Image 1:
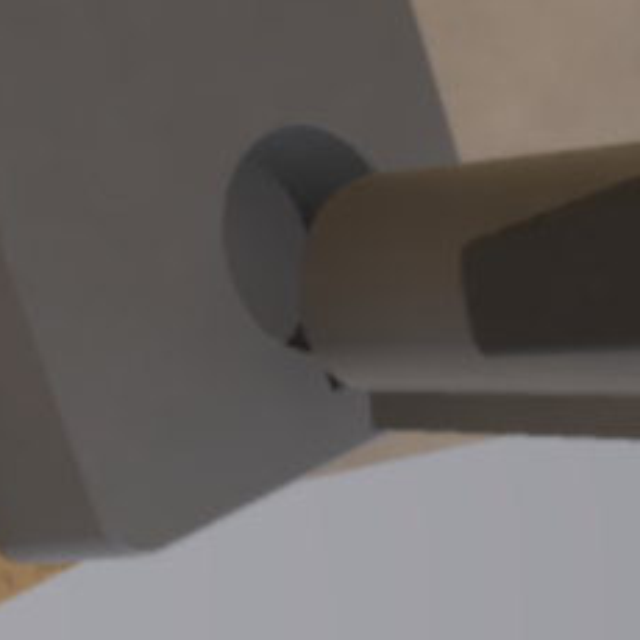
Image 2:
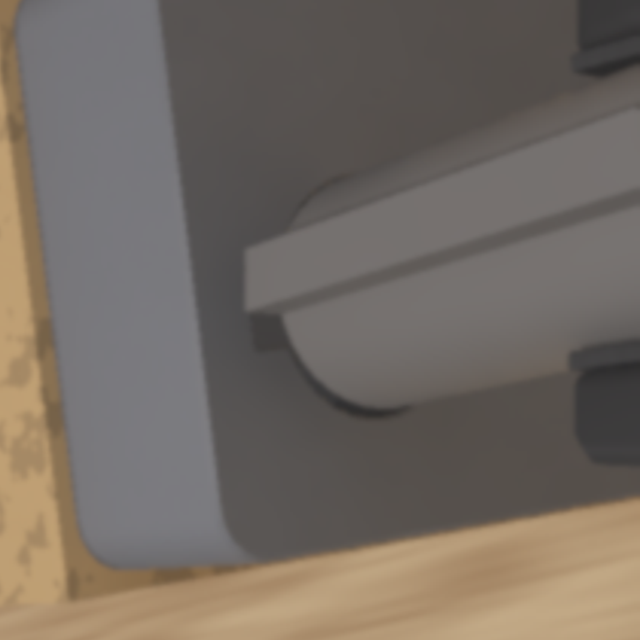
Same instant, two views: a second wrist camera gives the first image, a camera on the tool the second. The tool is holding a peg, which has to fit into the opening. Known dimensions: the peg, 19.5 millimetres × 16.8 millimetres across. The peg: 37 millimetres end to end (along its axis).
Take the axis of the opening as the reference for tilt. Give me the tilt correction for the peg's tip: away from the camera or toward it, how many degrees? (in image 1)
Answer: Toward the camera, 2°

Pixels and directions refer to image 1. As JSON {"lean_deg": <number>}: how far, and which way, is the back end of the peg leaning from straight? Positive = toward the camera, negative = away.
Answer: {"lean_deg": 2}

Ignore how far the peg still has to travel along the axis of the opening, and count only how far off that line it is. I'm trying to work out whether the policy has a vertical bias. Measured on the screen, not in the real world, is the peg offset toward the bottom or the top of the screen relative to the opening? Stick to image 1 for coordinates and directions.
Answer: Bottom

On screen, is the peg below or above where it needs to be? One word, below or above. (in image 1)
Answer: below

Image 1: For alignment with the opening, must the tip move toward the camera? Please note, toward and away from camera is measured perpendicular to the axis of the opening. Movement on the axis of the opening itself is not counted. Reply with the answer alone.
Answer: yes

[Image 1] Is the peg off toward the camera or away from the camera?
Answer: away from the camera

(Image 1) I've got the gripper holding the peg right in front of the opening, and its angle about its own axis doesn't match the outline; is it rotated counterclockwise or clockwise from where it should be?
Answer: It's rotated 10° clockwise from where it should be.

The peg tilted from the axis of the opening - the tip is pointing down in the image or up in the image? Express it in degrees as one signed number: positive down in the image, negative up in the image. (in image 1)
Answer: -7

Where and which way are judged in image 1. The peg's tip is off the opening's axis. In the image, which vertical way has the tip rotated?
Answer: Up
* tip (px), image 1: (372, 284)
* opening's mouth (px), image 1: (313, 237)
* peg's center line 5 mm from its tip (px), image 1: (420, 281)
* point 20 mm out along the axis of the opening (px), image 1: (515, 183)
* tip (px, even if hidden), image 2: (368, 294)
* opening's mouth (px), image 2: (371, 296)
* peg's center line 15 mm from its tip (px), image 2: (519, 249)
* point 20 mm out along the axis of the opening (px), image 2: (599, 251)
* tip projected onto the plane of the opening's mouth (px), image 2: (324, 303)
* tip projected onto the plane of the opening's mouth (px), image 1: (332, 293)

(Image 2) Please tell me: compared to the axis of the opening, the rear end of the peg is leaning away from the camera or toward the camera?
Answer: toward

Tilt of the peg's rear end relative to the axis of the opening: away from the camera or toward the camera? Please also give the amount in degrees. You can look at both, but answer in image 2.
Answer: toward, 7°
